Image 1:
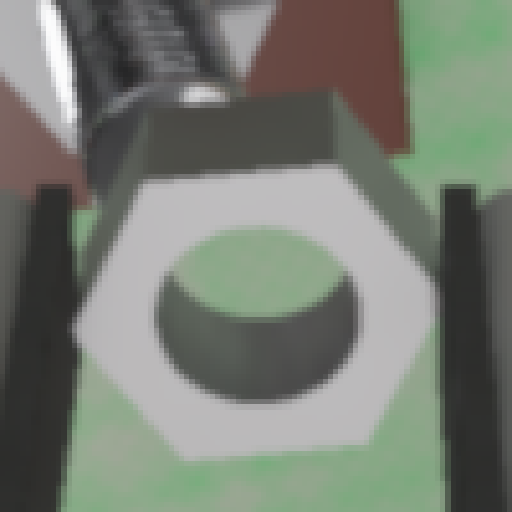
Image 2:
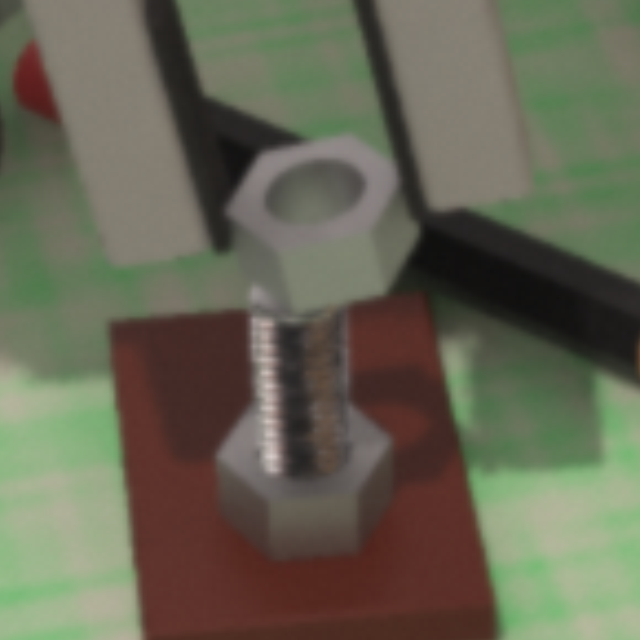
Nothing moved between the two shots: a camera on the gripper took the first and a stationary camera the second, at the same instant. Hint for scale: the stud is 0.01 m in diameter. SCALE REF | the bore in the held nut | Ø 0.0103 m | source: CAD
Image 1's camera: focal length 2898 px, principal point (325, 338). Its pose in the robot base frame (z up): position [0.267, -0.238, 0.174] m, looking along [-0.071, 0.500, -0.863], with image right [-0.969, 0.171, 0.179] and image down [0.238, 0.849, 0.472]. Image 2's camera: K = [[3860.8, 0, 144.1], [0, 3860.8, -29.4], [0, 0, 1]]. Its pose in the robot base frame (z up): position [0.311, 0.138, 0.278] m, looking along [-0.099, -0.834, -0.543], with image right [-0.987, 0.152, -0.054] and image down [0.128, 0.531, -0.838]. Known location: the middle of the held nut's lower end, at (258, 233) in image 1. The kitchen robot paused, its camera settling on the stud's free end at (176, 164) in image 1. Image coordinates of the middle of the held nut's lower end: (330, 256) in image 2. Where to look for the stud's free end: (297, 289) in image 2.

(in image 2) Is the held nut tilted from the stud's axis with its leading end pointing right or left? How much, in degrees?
right, 9°
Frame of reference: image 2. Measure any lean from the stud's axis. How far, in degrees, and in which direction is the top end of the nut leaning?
9° to the left
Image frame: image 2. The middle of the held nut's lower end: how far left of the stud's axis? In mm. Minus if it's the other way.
-3.5
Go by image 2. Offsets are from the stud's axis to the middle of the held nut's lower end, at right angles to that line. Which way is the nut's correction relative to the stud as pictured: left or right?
Left
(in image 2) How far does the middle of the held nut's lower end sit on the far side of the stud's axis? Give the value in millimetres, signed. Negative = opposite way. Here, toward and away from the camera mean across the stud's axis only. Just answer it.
-1.7
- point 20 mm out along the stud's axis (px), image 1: (233, 343)
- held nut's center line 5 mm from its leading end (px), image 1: (258, 281)
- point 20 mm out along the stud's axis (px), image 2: (291, 129)
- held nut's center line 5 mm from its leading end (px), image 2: (321, 218)
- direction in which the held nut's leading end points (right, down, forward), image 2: [0.21, 0.80, 0.57]
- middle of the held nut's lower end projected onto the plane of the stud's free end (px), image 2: (332, 298)
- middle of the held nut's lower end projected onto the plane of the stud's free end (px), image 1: (242, 188)
